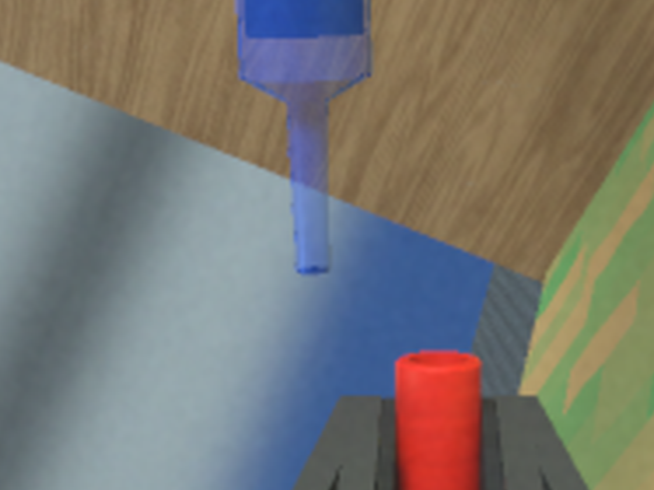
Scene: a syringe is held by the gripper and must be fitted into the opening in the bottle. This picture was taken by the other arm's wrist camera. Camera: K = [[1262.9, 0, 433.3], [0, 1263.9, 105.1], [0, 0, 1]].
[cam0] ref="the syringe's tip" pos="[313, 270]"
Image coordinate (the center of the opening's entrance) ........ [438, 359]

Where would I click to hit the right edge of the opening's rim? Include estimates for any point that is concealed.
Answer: [467, 358]
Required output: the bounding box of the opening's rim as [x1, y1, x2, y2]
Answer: [410, 353, 467, 365]
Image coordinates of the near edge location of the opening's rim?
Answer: [440, 365]
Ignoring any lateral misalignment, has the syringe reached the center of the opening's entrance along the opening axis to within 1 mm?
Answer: No
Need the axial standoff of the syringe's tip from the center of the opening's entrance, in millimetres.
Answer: 6.8 mm
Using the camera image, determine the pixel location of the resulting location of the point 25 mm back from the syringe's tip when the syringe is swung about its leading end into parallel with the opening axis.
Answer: [312, 62]
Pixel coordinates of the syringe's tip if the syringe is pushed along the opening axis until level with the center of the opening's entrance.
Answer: [313, 327]
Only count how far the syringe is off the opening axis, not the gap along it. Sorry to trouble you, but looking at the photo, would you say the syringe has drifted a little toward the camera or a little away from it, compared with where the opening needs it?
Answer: away
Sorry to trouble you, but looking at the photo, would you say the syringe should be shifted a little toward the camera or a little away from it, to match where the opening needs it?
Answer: toward
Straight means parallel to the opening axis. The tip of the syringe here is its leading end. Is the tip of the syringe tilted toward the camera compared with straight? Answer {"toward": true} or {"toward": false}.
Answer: {"toward": false}
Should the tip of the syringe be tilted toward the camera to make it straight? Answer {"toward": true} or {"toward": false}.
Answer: {"toward": true}
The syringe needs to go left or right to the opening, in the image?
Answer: Right
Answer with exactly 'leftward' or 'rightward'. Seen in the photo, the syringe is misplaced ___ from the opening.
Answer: leftward
